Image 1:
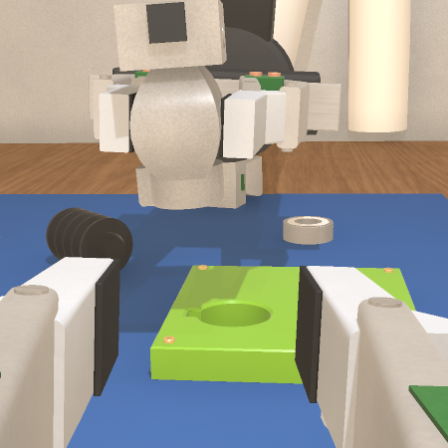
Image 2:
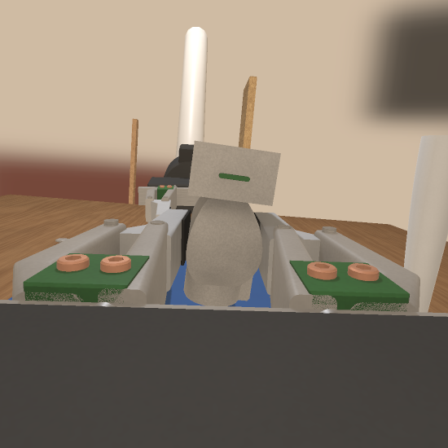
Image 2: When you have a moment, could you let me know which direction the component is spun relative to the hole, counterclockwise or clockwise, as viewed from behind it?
Counterclockwise
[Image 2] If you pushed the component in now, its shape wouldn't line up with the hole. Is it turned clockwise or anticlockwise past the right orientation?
It's turned anticlockwise past it.
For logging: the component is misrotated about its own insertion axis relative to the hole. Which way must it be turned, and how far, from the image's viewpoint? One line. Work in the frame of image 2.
clockwise 4 degrees
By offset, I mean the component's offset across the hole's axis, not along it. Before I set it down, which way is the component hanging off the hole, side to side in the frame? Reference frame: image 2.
Right
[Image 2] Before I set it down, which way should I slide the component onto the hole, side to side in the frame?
Left
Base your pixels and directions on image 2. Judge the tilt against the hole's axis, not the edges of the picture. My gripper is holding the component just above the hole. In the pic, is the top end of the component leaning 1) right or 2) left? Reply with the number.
1
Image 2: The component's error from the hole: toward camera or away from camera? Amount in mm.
Away from camera, 6.2 mm.
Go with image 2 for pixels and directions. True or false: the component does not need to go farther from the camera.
True
